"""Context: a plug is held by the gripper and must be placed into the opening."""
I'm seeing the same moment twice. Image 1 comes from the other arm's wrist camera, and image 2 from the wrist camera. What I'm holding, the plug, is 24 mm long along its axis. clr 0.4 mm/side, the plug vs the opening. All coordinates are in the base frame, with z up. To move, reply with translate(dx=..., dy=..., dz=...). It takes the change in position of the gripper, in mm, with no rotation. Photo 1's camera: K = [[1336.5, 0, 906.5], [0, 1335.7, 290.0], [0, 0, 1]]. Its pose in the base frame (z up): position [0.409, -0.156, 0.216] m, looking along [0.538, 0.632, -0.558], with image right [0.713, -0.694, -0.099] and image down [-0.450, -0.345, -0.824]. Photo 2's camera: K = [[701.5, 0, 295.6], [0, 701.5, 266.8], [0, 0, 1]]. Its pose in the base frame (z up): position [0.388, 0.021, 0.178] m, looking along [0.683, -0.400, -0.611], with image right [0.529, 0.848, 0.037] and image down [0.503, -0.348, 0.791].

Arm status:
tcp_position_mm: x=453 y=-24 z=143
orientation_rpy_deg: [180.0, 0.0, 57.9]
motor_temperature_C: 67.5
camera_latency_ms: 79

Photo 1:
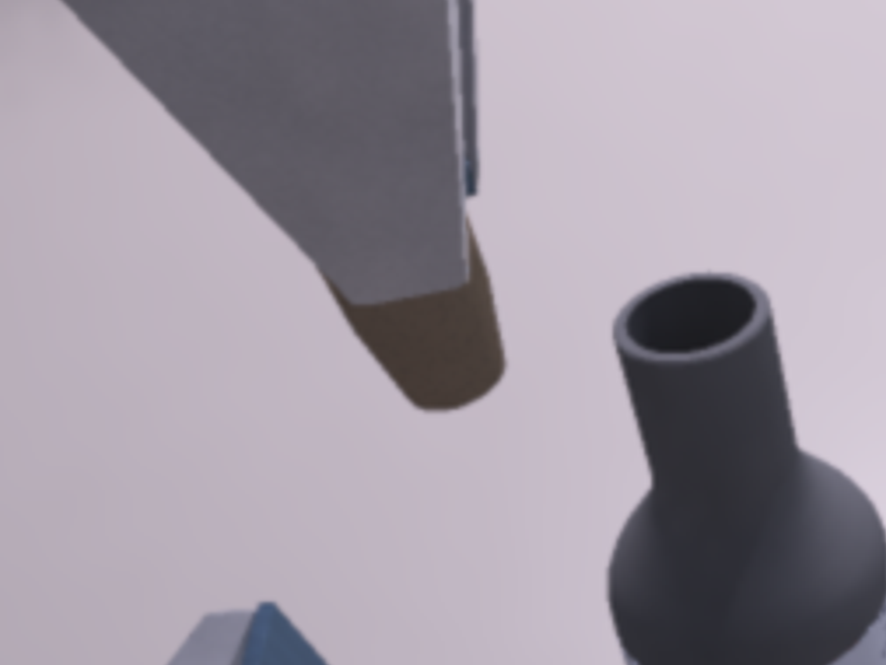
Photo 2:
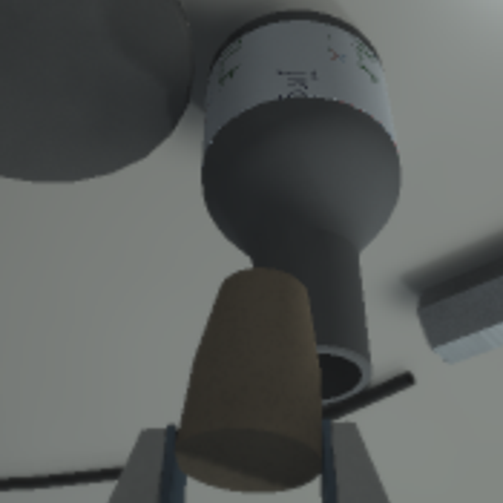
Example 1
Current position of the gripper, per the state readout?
x=453 y=-24 z=143
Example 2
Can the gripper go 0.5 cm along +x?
translate(dx=5, dy=0, dz=0)
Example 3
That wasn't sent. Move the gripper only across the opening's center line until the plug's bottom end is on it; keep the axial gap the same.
translate(dx=28, dy=-9, dz=0)
